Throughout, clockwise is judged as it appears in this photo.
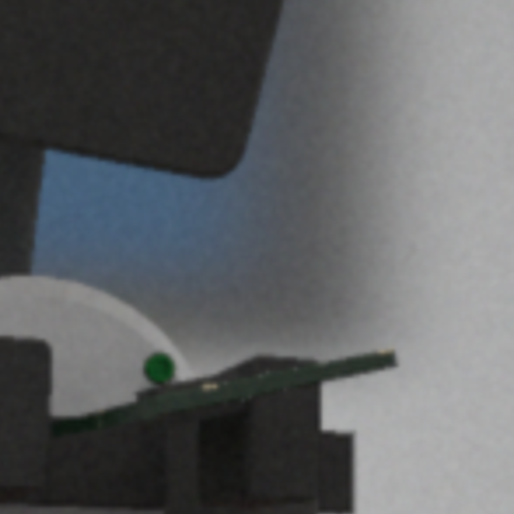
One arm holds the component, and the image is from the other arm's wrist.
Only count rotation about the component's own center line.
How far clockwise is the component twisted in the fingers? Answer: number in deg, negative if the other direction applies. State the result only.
-14
